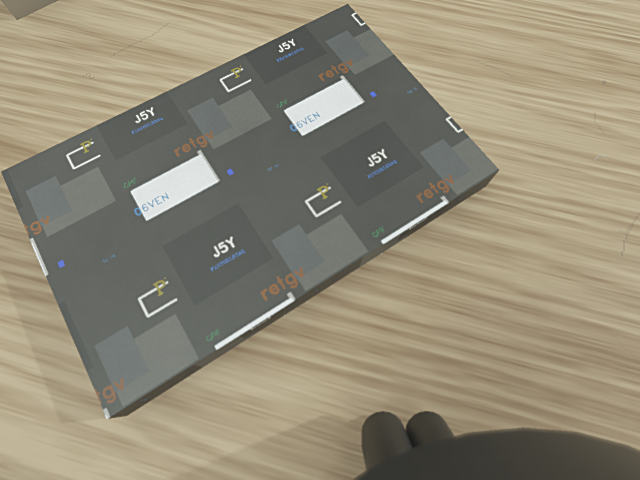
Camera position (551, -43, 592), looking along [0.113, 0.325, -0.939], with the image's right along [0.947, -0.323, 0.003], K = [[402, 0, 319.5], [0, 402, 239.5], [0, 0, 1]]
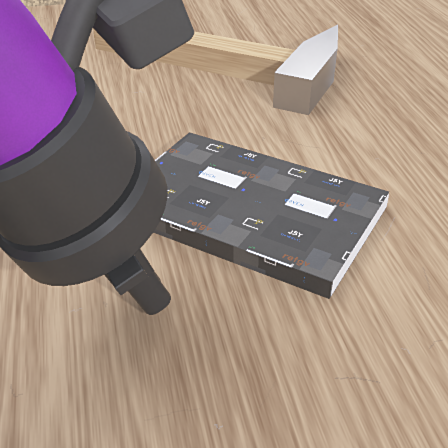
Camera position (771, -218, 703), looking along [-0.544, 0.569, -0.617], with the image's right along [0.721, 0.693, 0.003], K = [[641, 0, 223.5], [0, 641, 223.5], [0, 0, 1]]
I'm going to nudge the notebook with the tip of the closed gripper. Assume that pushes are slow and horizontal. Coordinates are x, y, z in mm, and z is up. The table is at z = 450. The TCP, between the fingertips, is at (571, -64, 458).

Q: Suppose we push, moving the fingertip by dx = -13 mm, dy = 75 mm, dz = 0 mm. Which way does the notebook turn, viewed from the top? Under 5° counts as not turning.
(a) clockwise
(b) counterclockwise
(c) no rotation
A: c
